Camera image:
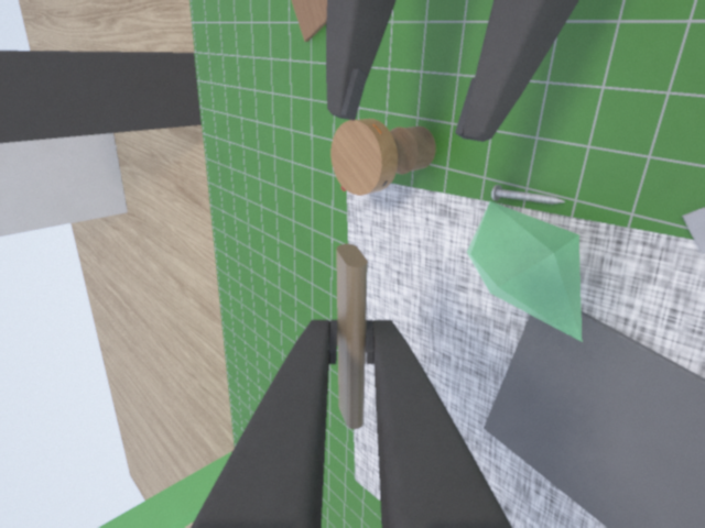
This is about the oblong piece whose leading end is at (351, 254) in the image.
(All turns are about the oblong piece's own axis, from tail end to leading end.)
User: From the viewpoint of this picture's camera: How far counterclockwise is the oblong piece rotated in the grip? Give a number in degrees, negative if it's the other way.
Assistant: 19

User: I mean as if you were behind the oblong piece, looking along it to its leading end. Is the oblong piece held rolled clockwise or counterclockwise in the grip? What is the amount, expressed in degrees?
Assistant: clockwise, 19 deg

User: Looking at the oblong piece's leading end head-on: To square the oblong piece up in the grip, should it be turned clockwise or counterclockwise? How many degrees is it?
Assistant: clockwise, 19 deg
